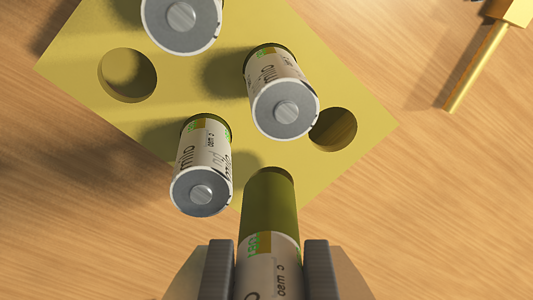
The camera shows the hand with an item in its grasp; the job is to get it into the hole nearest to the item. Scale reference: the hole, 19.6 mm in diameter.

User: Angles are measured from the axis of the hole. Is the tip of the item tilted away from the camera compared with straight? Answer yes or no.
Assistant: yes
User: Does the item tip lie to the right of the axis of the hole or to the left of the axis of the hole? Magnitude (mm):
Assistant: left, 1.1 mm
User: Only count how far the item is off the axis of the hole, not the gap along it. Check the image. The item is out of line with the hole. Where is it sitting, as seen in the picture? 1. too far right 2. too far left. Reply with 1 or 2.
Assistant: 2
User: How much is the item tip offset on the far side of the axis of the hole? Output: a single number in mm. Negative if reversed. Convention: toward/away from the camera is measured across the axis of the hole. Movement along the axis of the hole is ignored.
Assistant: -10.7
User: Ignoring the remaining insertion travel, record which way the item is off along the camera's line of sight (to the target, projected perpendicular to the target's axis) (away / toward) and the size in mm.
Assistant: Toward, 10.7 mm
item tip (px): [269, 193]
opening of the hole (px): [270, 186]
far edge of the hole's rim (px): [274, 205]
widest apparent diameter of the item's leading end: 51 px
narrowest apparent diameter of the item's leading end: 42 px
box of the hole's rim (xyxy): [247, 166, 293, 205]
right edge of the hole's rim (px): [293, 181]
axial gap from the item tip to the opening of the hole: 19.4 mm
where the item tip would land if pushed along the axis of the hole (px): [263, 165]
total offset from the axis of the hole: 10.8 mm
